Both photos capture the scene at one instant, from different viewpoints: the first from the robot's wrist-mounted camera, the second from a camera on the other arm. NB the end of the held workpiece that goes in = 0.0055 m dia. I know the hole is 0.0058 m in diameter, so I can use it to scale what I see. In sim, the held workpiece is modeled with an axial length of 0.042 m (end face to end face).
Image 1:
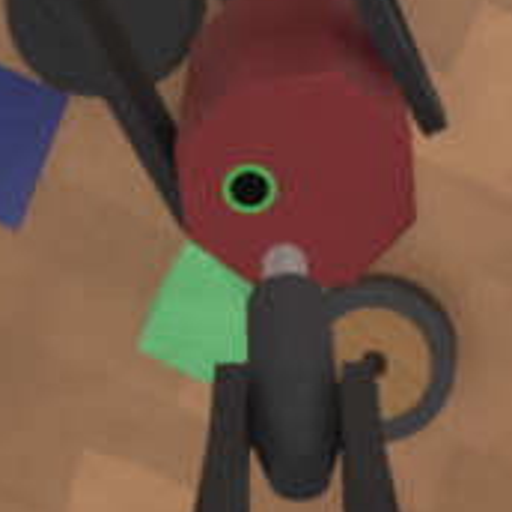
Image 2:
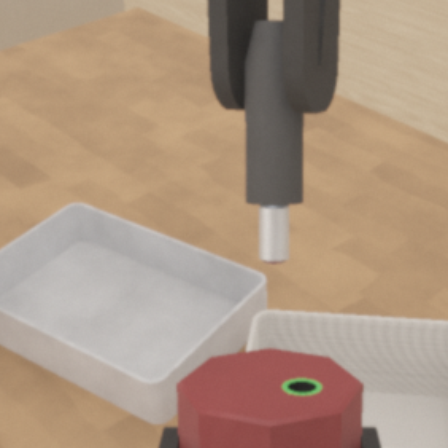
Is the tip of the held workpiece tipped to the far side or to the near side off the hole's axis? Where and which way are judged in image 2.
near side
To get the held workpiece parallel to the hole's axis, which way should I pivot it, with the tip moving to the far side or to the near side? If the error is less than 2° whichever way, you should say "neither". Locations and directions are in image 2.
far side
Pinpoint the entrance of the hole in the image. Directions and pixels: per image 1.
x=249, y=189
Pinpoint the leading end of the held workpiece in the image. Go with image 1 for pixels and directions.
x=284, y=258
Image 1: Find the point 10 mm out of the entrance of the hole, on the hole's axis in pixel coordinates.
x=248, y=220
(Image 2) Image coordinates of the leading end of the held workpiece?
x=274, y=262
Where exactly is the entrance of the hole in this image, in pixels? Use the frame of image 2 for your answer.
x=302, y=386
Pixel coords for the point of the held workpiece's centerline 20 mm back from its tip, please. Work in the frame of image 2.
x=274, y=152
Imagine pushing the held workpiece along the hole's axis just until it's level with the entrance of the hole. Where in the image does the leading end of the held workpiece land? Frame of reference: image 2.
x=274, y=385
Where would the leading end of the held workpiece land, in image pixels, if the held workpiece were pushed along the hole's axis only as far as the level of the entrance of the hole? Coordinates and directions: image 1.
x=284, y=176
